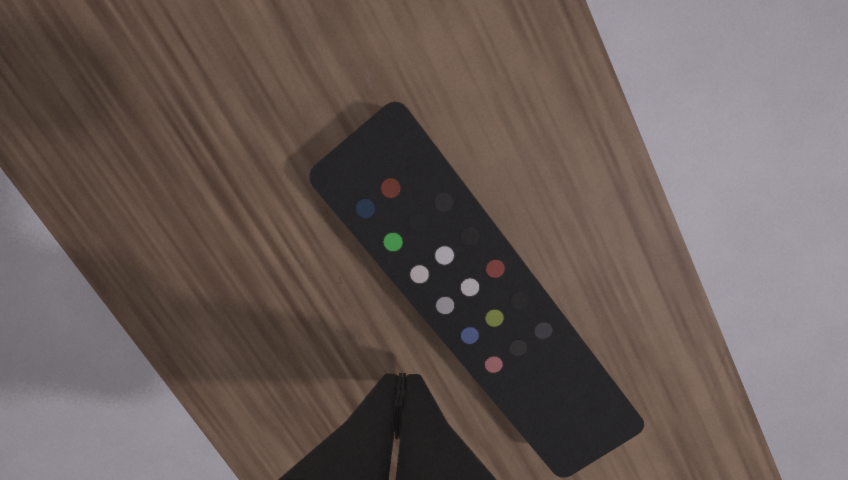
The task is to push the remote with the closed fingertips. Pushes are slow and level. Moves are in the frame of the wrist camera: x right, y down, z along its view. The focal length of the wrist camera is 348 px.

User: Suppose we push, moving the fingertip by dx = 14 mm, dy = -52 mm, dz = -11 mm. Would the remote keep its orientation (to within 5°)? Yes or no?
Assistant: No

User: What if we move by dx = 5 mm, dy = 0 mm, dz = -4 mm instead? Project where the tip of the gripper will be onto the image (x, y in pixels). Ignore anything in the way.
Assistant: (413, 392)

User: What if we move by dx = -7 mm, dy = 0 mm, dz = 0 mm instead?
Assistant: (386, 387)
